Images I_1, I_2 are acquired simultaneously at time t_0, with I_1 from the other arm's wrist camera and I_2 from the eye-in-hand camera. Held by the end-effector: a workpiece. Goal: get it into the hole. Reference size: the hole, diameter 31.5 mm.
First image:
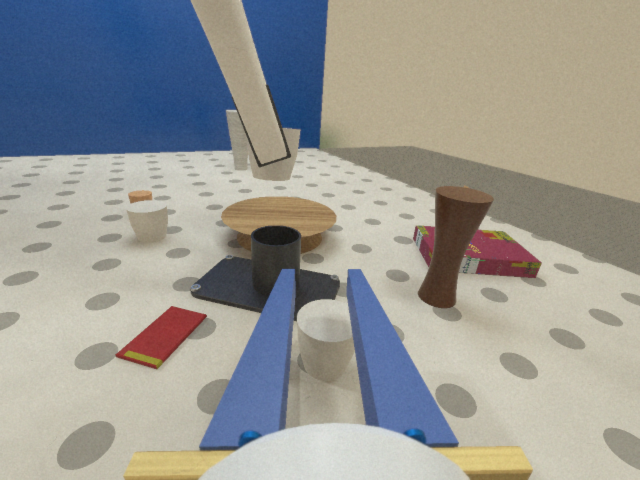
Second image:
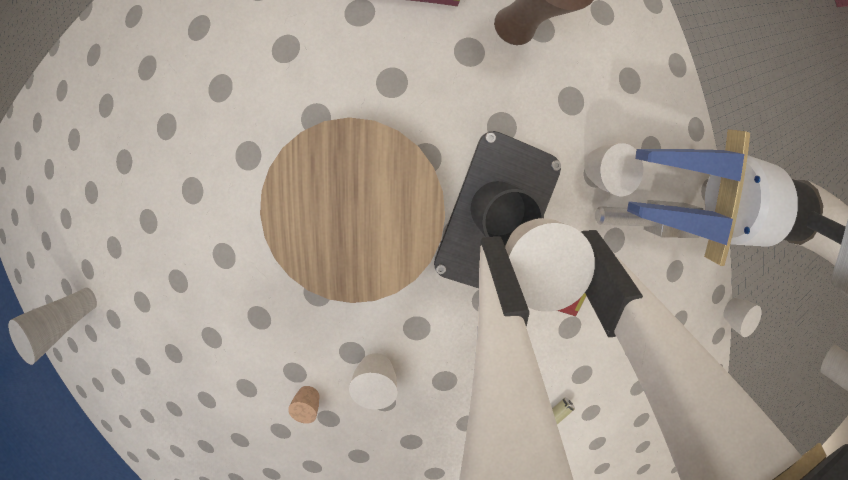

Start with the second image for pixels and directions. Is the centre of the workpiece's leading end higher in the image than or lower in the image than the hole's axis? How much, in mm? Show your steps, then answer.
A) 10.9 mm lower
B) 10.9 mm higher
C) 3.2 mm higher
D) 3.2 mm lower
Leading end at (533, 247), hole at (514, 221)
Gap along the axis ≈ 39.5 mm
Pushed straight in, it lands at (509, 227)
Its miss has a component of 5.9 px toward the bottom of the picture
Scale that way ≈ 1.83 px/mm
Offset = 5.9 / 1.83 = 3.2 mm
So: D

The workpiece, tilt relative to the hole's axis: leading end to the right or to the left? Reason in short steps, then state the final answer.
Leading end at (533, 247)
30 mm back along its center line: (551, 268)
If it were straight, that would be at (559, 271)
The difference has a component of 8.6 px to the left
At about 2.54 px/mm, that's 8.6 / 2.54 = 3.4 mm
Its back end leans asin(3.4 / 30) = 7° that way, so its leading end points to the right
So: right

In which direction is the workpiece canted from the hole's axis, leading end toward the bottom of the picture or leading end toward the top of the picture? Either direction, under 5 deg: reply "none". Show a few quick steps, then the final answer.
Leading end at (533, 247)
30 mm back along its center line: (551, 268)
If it were straight, that would be at (559, 271)
The difference has a component of 3.2 px toward the top of the picture
At about 2.66 px/mm, that's 3.2 / 2.66 = 1.2 mm
Its back end leans asin(1.2 / 30) = 2° that way, so its leading end points toward the bottom of the picture
So: none

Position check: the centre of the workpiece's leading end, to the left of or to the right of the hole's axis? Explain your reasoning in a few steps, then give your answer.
Leading end at (533, 247), hole at (514, 221)
Gap along the axis ≈ 39.5 mm
Pushed straight in, it lands at (509, 227)
Its miss has a component of 4.0 px to the left
Scale that way ≈ 1.78 px/mm
Offset = 4.0 / 1.78 = 2.2 mm
So: left
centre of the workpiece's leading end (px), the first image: (271, 177)
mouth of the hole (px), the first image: (276, 235)
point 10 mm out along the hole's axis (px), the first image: (276, 221)
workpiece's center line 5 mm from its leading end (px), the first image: (271, 169)
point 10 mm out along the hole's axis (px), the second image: (519, 225)
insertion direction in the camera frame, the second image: [-0.05, -0.26, 0.97]
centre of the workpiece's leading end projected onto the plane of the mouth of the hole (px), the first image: (271, 233)

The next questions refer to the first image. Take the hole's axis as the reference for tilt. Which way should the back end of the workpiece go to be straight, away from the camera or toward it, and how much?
Toward the camera, 6 degrees.

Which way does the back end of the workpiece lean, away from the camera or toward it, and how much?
Away from the camera, 6 degrees.
